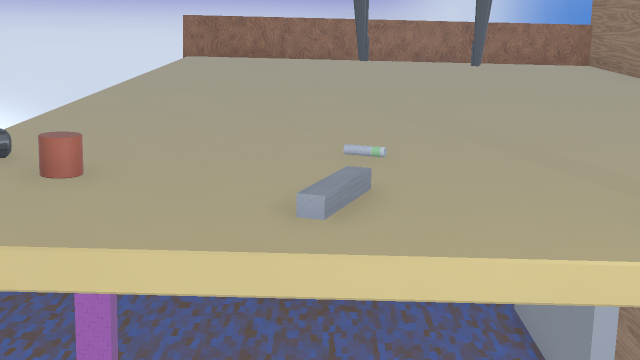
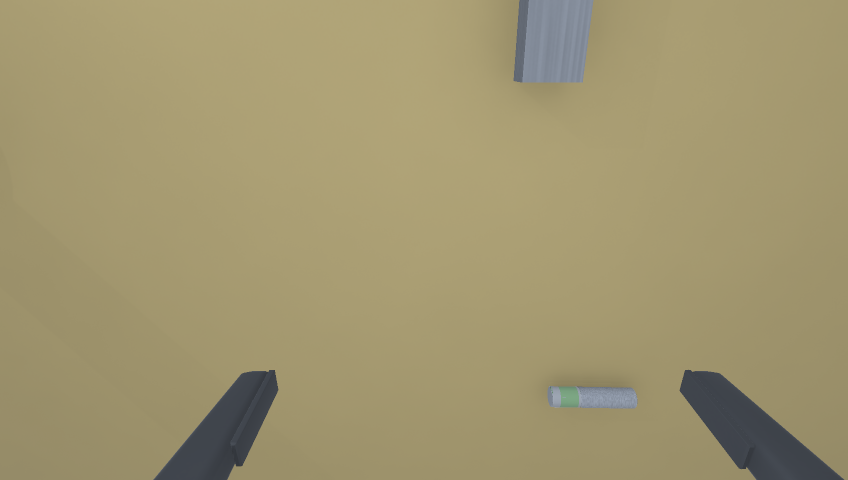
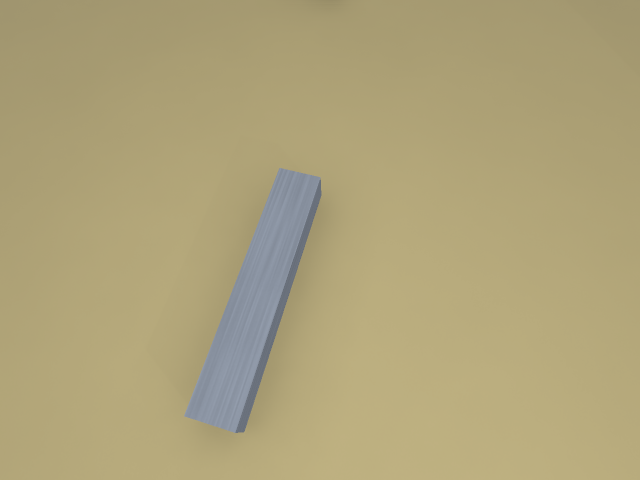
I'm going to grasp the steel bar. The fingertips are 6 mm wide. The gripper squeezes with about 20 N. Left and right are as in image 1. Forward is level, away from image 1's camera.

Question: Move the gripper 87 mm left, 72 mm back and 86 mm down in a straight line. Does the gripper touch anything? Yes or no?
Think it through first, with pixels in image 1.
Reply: Path of the gripper's tip: (418, 63) to (318, 171)
Height above the table: 104 mm to 18 mm
Nothing is in the way.
Answer: No
